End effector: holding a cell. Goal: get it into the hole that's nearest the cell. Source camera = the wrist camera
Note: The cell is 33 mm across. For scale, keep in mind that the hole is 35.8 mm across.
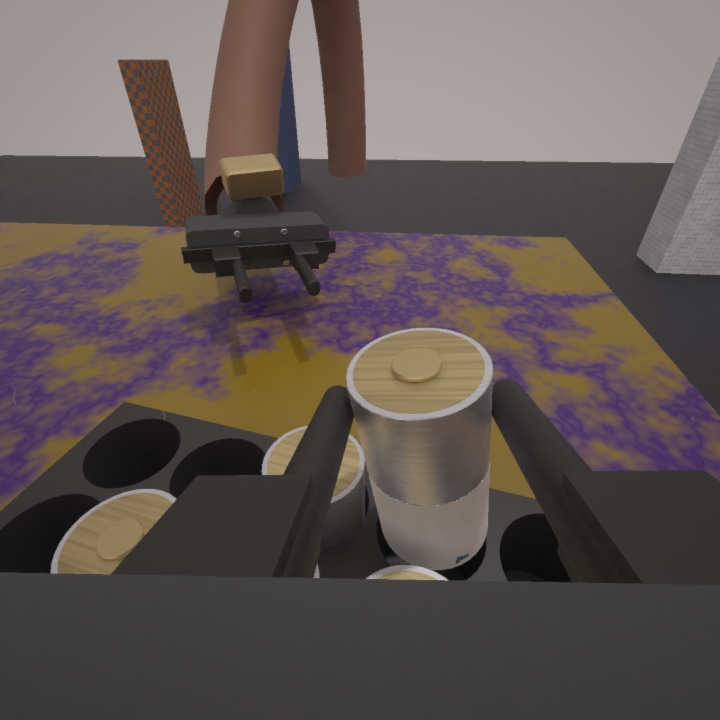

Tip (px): (433, 517)
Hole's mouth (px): (430, 530)
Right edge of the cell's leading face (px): (487, 527)
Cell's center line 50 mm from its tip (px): (420, 401)
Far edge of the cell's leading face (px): (440, 474)
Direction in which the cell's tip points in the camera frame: [0.17, 0.79, 0.59]
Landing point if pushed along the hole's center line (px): (430, 532)
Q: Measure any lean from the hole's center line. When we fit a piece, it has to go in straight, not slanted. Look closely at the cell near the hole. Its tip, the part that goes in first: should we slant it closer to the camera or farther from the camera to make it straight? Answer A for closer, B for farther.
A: A
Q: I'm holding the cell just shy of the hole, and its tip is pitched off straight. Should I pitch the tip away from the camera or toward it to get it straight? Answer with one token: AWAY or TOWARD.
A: TOWARD
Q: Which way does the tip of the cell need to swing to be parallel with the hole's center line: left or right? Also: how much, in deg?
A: Left, 9°
